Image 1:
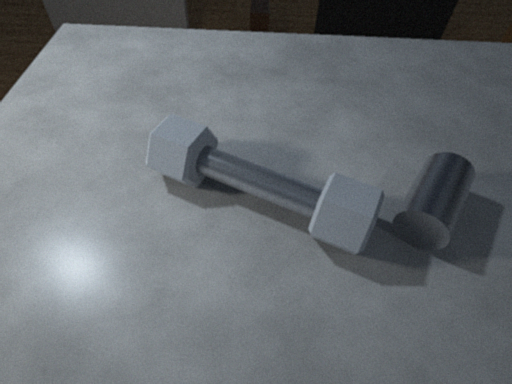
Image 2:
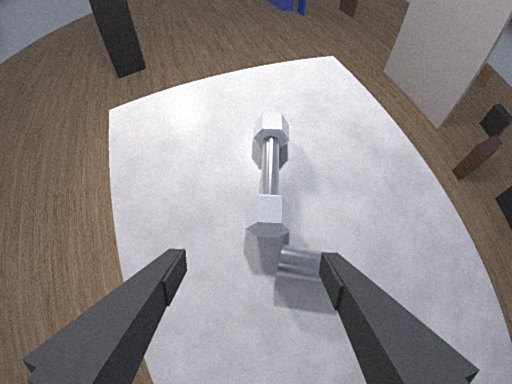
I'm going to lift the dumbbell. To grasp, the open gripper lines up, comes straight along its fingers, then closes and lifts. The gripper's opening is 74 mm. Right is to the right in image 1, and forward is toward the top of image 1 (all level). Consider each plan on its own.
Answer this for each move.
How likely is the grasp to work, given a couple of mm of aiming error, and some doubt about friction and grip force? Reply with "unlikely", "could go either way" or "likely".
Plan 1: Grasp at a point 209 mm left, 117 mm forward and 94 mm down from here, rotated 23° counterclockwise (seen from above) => unlikely
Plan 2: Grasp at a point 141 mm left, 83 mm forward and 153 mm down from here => likely
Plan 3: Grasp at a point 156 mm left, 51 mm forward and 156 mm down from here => unlikely
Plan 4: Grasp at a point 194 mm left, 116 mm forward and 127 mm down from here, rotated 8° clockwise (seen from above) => unlikely
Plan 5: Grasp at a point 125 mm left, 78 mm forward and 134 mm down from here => unlikely
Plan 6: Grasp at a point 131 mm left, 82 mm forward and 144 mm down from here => could go either way
